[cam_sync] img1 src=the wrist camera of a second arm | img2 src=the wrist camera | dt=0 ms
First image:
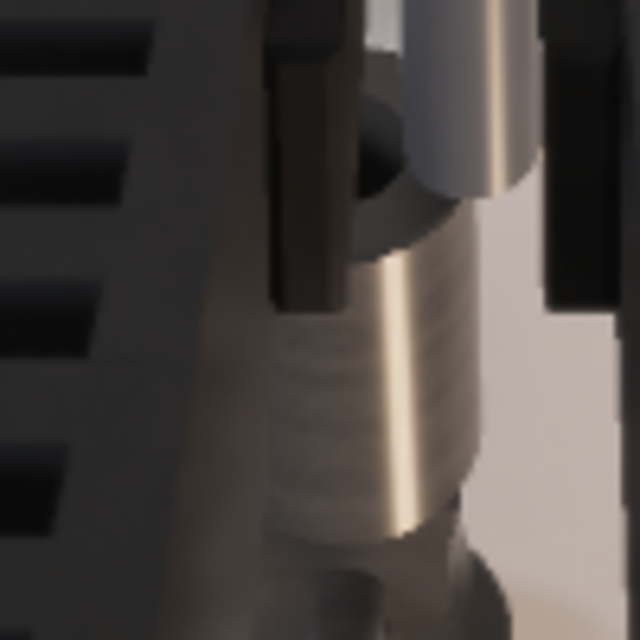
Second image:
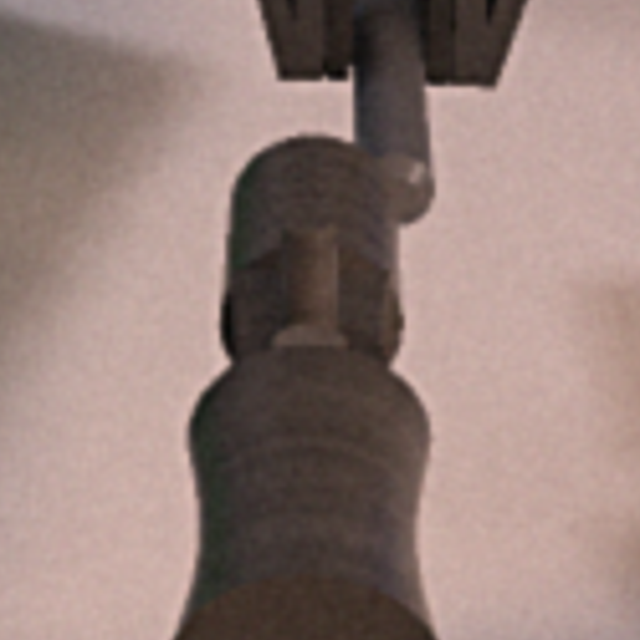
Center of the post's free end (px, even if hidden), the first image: (472, 164)
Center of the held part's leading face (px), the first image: (337, 147)
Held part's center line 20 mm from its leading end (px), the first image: (351, 424)
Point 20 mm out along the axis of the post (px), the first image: (478, 442)
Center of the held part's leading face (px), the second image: (313, 210)
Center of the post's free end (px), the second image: (395, 198)
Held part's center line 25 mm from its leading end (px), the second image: (310, 356)
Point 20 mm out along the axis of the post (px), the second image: (401, 311)
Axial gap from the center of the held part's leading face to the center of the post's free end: 0.01 cm
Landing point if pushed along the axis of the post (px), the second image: (313, 209)
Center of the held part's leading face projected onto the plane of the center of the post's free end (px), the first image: (337, 144)
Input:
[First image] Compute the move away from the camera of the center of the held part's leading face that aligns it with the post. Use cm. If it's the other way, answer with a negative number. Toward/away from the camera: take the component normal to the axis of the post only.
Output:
-0.16
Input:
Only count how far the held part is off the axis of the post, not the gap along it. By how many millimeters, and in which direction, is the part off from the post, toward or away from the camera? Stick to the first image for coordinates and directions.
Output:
1.6 mm away from the camera
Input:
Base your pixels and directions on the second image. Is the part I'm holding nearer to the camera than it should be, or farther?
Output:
It's farther than it should be.
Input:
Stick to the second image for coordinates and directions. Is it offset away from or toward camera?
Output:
Away
